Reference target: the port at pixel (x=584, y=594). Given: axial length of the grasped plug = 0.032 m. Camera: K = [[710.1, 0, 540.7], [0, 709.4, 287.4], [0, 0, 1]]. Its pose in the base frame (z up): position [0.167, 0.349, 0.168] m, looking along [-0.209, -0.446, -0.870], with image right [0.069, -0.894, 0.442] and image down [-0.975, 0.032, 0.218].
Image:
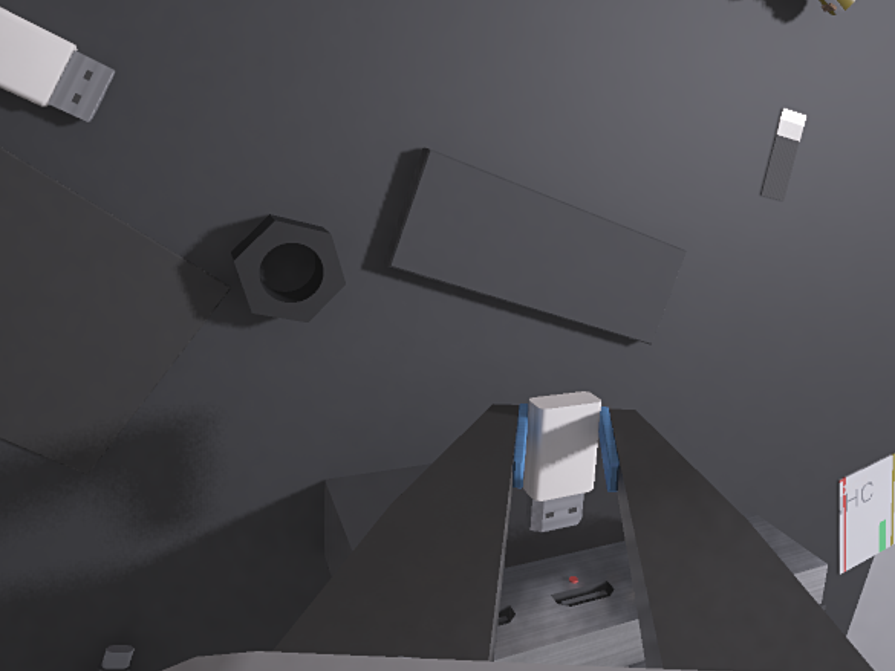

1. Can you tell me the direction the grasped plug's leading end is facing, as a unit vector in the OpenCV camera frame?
[-0.07, 0.98, 0.21]

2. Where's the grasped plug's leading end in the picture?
[555, 524]

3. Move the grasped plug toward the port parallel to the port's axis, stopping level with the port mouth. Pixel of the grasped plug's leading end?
[552, 556]

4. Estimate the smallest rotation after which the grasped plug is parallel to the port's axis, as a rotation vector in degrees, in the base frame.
[0, 0, 0]

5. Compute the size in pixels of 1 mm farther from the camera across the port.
2.8

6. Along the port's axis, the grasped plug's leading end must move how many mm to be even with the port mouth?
8.5 mm

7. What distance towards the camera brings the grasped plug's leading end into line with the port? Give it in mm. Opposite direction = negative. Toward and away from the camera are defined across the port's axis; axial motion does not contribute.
13.3

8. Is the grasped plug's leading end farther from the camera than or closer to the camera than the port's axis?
farther

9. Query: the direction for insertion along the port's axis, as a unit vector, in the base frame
[-1.00, 0.00, 0.00]

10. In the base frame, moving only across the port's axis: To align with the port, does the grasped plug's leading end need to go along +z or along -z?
+z

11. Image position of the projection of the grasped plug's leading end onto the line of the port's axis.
[588, 560]
